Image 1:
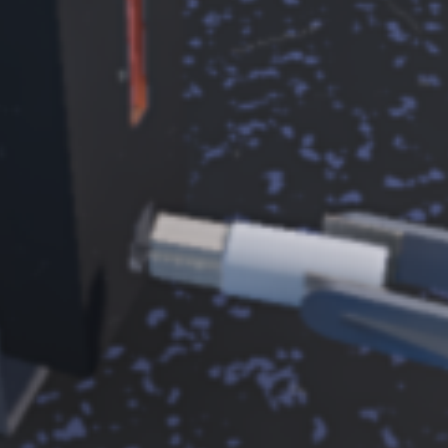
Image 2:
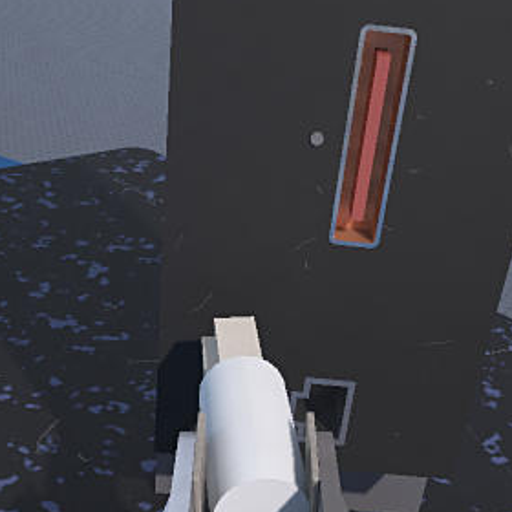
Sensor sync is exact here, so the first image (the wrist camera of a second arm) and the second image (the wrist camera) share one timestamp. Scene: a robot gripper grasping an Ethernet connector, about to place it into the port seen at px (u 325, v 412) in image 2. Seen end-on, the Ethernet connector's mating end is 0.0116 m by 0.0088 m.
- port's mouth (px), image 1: x=144, y=238
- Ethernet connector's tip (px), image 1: x=155, y=245
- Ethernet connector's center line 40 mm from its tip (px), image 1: x=352, y=278
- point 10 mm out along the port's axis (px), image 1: x=185, y=248
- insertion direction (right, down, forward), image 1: [-0.93, -0.21, 0.31]
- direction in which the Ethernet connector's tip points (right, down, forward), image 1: [-0.97, -0.14, 0.21]
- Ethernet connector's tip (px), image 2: x=234, y=347
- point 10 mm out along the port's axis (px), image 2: x=327, y=441
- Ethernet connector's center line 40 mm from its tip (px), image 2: x=257, y=493
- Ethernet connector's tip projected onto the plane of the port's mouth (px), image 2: x=236, y=319
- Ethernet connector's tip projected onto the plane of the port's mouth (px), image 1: x=108, y=233
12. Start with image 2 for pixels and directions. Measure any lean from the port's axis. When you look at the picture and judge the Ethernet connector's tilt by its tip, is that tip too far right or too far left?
The tip is too far left.
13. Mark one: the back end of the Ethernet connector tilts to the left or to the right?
right
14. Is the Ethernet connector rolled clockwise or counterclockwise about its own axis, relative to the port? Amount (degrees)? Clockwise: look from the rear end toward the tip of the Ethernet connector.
counterclockwise, 6°
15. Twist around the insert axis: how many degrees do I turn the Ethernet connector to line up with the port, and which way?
6°, clockwise
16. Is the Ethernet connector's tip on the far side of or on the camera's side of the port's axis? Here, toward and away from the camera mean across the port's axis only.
camera's side
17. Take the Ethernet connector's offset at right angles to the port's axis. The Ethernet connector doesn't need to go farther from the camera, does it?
Yes, it does.
